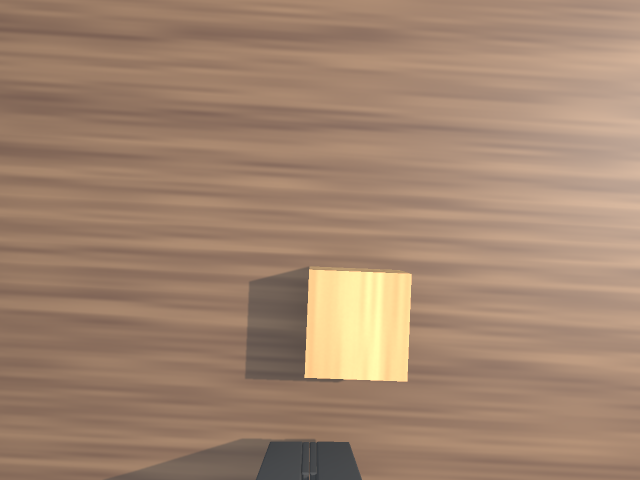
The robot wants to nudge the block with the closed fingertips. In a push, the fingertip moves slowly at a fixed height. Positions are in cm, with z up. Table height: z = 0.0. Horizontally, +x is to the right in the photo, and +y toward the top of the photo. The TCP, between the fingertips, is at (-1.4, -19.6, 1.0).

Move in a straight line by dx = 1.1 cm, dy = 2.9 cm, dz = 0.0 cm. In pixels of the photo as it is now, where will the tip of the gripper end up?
(345, 358)

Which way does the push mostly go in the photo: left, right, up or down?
up

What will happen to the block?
It slides along with almost no turn.

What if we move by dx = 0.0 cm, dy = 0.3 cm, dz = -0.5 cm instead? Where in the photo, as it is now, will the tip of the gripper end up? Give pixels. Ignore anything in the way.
(309, 441)

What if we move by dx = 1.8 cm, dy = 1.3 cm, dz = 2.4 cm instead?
(382, 450)
